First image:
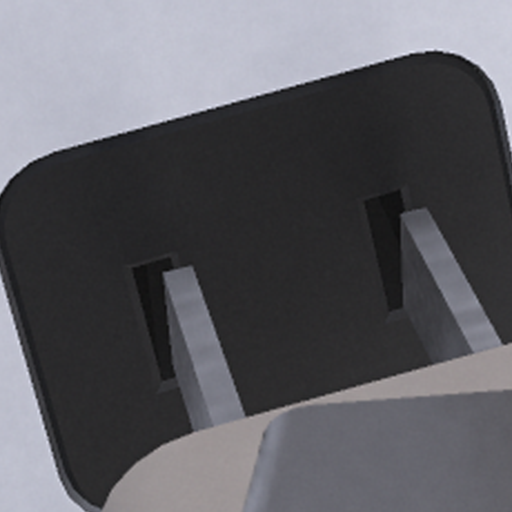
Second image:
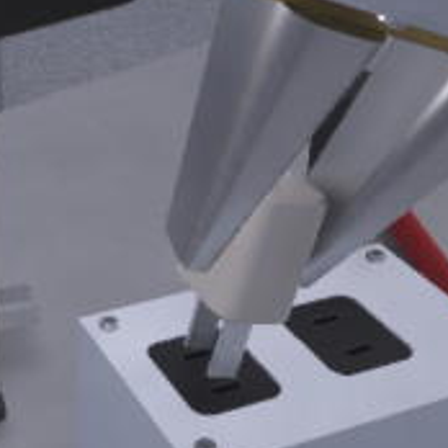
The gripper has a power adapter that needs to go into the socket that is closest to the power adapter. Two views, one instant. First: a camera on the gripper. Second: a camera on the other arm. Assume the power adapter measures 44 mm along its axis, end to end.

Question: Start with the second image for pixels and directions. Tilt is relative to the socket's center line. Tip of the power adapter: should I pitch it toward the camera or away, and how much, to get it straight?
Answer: Away, 12°
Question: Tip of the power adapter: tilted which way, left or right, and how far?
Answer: 10° to the left
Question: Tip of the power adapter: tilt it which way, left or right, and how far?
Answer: 10° to the right
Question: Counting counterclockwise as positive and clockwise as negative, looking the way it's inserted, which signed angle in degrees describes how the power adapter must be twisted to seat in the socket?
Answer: 6°
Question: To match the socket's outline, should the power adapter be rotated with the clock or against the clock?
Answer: against
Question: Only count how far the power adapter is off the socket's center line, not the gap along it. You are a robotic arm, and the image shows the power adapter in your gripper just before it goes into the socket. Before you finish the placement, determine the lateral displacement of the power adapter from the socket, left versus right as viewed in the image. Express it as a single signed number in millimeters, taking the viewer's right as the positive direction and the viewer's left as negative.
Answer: -1.2 mm
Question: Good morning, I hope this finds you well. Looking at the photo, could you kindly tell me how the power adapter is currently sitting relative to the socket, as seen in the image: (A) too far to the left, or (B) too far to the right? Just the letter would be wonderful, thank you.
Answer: A
